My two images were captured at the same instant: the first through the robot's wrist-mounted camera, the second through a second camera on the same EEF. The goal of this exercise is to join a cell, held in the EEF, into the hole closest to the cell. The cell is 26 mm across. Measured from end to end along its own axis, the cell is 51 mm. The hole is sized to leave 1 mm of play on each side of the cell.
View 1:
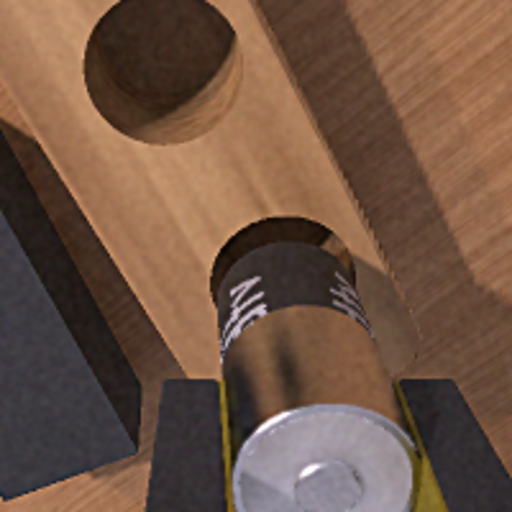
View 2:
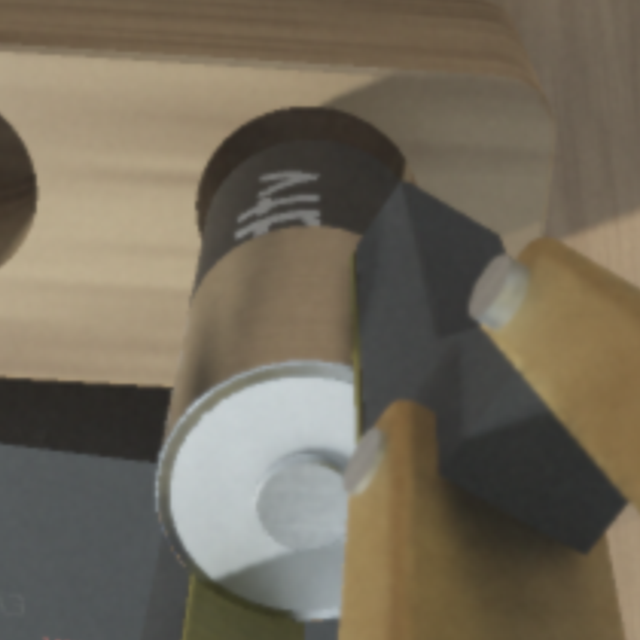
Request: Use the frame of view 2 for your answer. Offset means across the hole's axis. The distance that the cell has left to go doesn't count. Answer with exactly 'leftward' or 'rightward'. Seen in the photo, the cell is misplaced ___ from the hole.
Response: rightward

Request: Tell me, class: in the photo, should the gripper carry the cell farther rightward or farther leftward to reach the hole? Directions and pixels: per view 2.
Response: It should carry it farther leftward.
